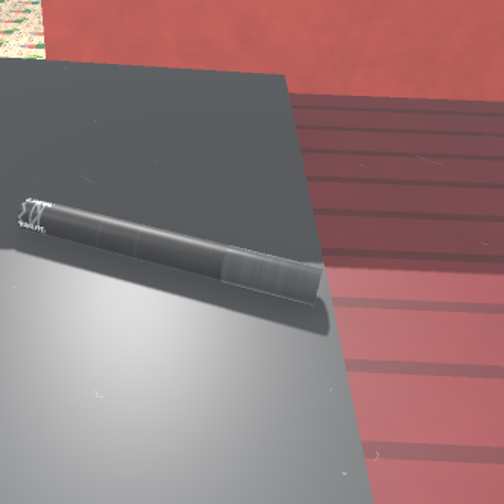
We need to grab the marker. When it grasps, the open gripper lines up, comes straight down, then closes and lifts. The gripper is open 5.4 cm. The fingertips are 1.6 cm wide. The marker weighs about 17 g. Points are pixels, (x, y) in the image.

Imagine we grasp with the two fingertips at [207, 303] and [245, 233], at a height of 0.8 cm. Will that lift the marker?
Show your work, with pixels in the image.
Way in: clear.
The fingers overlap it by 0.8 cm from their tips.
Width at the pads: 1.6 cm
Once gripped, the pads press on it about 5° from head-on.
Weight: about 17 g
Center of mass: [162, 247], 3.1 cm horizontally from the middle of where it's gripped
The pads can hold that.
Answer: Yes
